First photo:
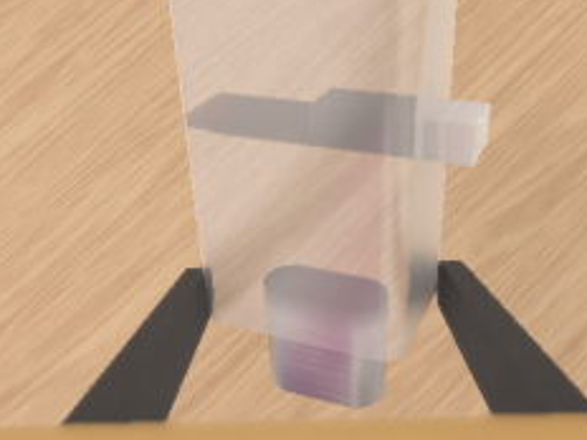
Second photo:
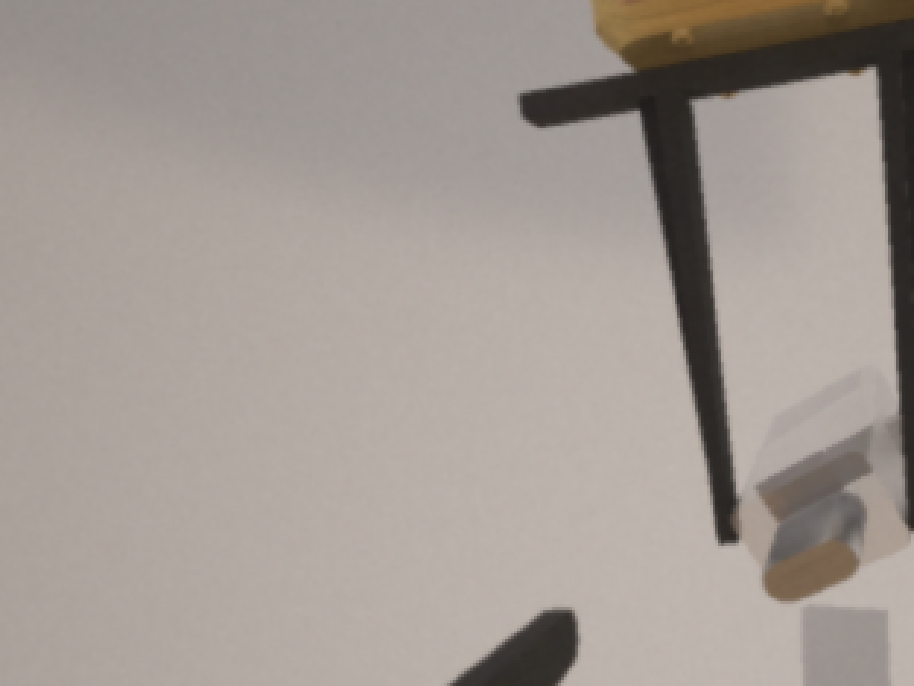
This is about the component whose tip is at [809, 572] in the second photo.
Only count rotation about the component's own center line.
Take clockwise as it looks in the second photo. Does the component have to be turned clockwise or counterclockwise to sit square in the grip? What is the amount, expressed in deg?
23.0° clockwise
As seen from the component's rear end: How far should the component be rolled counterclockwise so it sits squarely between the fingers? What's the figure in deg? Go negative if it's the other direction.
23.0
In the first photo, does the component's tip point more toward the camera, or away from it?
Away
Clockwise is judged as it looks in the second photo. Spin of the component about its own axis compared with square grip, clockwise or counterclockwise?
Counterclockwise
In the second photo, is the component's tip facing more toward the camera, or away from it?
Toward
